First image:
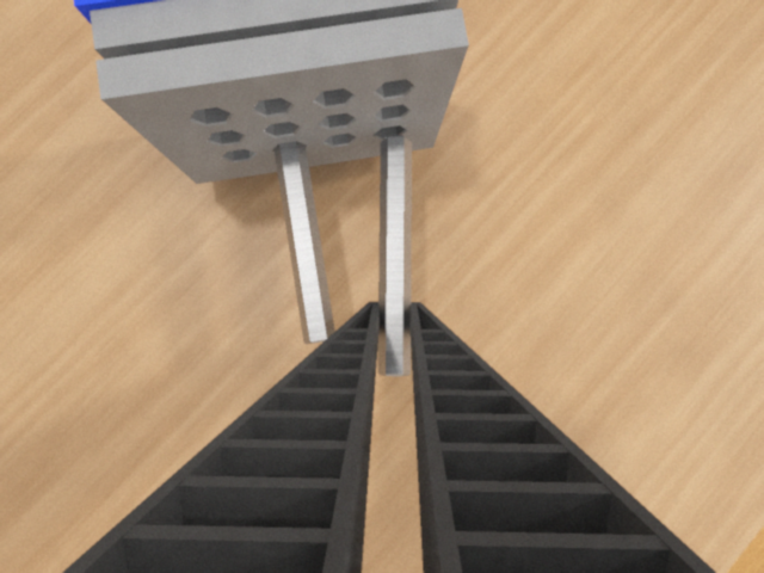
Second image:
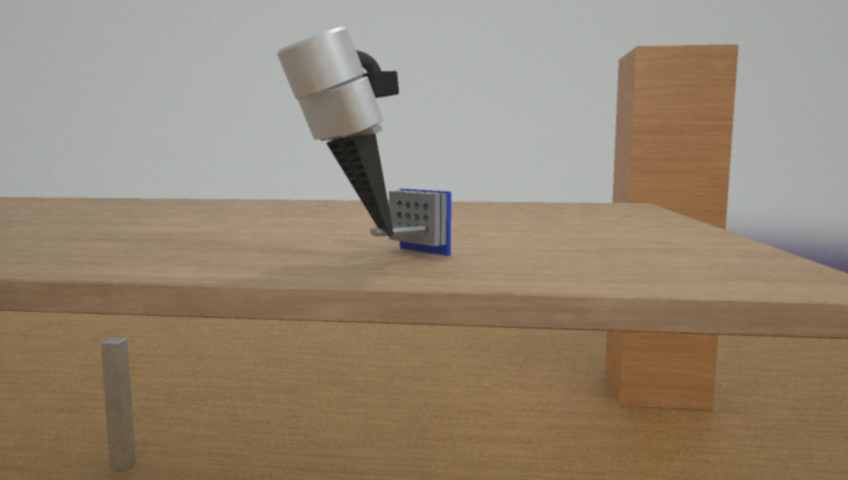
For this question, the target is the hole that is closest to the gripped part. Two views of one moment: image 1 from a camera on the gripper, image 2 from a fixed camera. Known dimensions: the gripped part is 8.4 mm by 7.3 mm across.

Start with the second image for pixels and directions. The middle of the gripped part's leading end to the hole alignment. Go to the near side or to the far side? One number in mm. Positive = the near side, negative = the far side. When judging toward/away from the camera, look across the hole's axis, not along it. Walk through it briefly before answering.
The second image: tip at (424, 229), hole at (425, 229)
The first image: tip at (396, 140), hole at (390, 132)
Let g be the gap along the axis, d the offset away from the second image's camera, and s the offset downward in the second image
s ≈ -0.2 mm
In the second image it looks 0.8 mm out along the axis: 0.7 g + 0.71 d = 0.8
In the first image it looks 1.3 mm across the axis (right is positive): -1.0 d + 0.07 s = 1.3
Solving: g = 2.5 mm, d = -1.3 mm
So: -1.3
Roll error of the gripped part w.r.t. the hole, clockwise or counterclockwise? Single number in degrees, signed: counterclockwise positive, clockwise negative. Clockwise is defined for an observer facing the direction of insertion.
3
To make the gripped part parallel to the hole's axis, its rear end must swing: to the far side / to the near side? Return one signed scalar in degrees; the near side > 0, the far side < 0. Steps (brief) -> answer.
If it were straight, the gripped part would be seen about 45° from end-on
It's seen about 55° from end-on
Its rear end leans 55 - 45 = 10° to the far side, so its tip points to the near side
So: 10
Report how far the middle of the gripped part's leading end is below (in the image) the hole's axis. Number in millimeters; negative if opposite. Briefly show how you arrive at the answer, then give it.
Tip at (424, 229), hole at (425, 229)
Gap along the axis ≈ 2.4 mm
Pushed straight in, it lands at (426, 229)
Its miss has a component of 0.2 px toward the top of the picture
Scale that way ≈ 0.93 px/mm
Offset = 0.2 / 0.93 = 0.2 mm
So: -0.2
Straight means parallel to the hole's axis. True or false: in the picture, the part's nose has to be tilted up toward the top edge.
True
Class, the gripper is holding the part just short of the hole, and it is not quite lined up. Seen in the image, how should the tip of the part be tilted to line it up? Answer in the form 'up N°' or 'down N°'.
up 2°
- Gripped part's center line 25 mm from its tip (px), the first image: (395, 232)
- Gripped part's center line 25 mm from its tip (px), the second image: (405, 230)
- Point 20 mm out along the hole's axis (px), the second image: (412, 231)
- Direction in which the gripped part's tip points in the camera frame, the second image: [0.82, -0.07, 0.57]
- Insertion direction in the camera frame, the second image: [0.70, -0.10, 0.70]
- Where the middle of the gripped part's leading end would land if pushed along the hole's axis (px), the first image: (394, 131)
